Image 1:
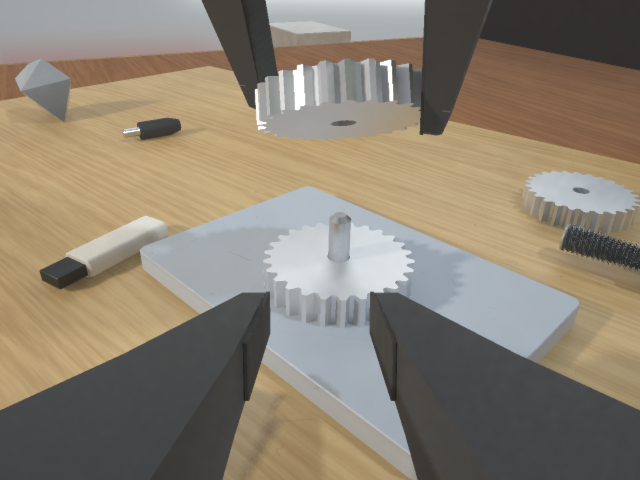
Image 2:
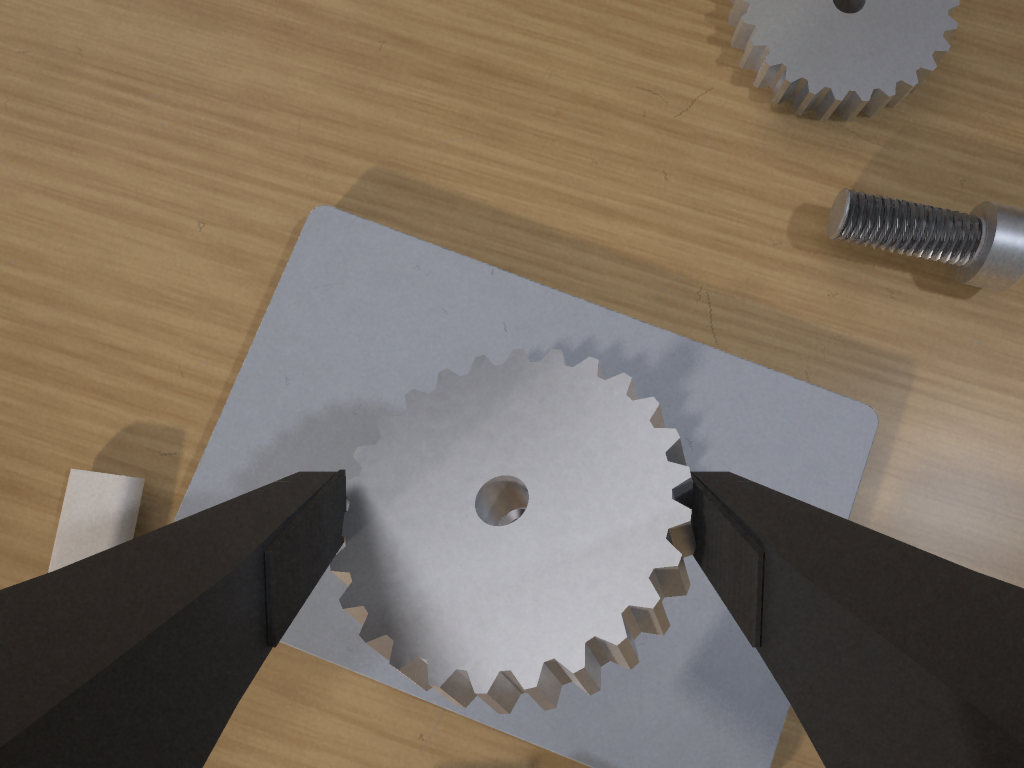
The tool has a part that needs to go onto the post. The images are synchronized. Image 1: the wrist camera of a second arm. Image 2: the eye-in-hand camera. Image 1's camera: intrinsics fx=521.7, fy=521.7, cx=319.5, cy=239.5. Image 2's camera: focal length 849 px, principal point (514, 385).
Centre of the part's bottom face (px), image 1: (343, 123)
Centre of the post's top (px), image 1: (340, 214)
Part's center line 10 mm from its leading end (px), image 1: (341, 90)
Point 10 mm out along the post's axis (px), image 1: (341, 186)
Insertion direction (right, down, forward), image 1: [-0.02, 0.87, 0.49]
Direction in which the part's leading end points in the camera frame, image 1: [0.06, 1.00, 0.00]
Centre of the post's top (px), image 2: (520, 528)
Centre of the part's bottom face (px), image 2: (521, 531)
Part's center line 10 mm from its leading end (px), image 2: (502, 501)
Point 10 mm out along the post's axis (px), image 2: (520, 529)
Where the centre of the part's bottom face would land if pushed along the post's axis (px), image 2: (519, 529)
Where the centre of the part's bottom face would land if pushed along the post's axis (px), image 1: (339, 214)
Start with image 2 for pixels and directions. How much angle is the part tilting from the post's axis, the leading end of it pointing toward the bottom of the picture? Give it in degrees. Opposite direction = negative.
25
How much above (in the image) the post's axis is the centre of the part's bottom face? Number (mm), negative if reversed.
-0.1
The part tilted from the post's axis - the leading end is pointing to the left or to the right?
Right
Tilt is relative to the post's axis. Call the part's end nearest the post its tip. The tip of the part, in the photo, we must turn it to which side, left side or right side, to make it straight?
left
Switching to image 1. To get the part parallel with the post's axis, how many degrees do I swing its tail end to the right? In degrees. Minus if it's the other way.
6
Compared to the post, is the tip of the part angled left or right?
Right.
